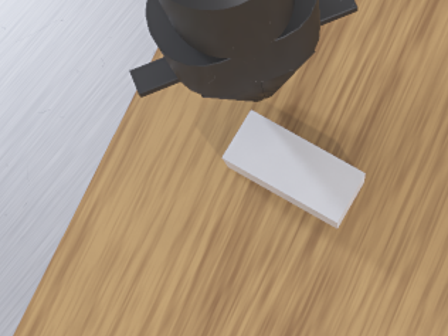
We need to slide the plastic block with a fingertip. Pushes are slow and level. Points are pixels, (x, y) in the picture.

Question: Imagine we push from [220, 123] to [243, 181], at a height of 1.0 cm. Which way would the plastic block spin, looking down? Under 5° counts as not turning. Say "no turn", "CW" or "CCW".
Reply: CCW
